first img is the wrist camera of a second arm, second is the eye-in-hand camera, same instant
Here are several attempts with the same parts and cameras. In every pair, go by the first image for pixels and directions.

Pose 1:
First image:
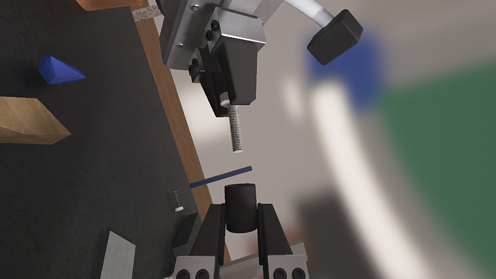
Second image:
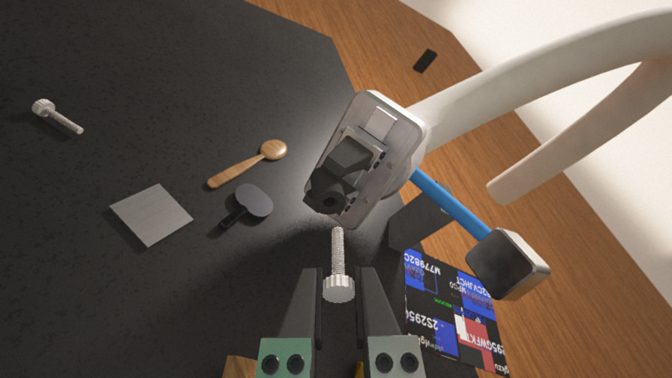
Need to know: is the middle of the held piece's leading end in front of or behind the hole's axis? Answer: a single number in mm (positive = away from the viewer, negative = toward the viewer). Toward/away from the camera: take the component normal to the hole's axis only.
-1.8

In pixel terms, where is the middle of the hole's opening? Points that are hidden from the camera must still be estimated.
(239, 185)

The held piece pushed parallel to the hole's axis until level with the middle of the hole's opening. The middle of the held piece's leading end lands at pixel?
(239, 185)

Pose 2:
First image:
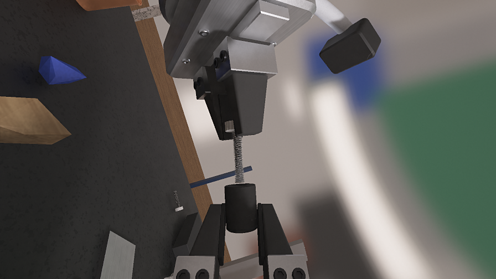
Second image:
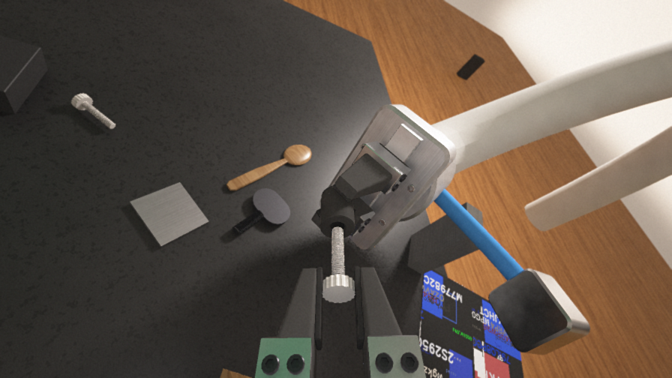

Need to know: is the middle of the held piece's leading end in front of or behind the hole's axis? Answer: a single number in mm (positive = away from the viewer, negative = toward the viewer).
0.0

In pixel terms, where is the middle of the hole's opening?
(239, 185)

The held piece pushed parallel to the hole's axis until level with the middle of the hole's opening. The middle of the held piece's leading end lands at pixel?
(239, 185)

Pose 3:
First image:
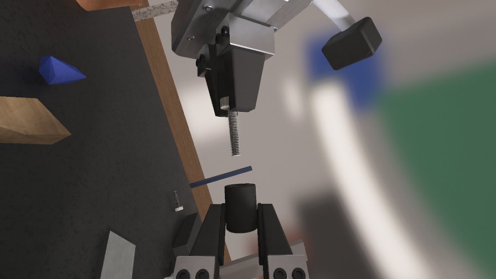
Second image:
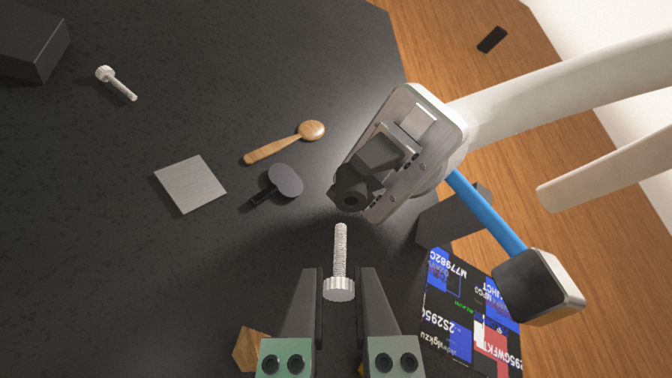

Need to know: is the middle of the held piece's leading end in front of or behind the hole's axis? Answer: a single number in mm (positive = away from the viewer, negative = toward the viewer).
5.1

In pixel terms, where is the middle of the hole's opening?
(239, 185)

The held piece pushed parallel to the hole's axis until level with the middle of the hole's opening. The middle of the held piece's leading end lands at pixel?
(237, 184)

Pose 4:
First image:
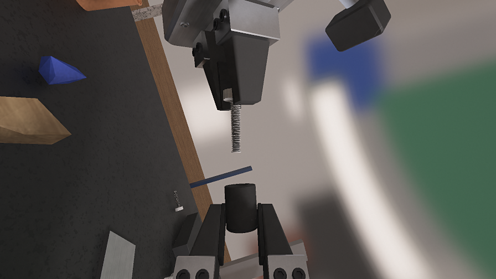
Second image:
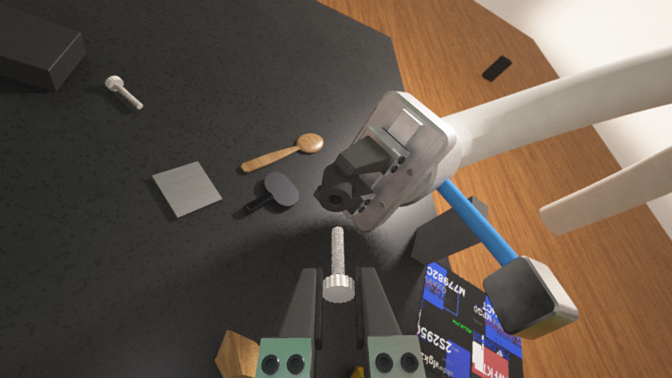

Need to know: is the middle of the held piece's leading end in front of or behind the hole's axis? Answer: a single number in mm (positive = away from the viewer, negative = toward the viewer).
-3.6

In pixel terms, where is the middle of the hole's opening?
(239, 185)

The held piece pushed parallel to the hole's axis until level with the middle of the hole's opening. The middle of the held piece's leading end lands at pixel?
(237, 185)

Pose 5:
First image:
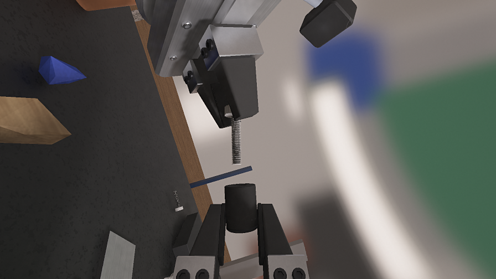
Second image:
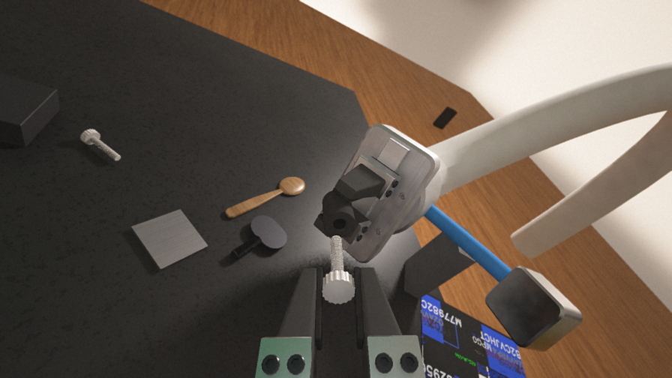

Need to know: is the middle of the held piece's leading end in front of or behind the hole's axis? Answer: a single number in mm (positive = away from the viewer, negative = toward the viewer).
2.6

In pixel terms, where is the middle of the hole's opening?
(239, 185)

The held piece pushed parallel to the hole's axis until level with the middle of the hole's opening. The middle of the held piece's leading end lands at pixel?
(237, 184)
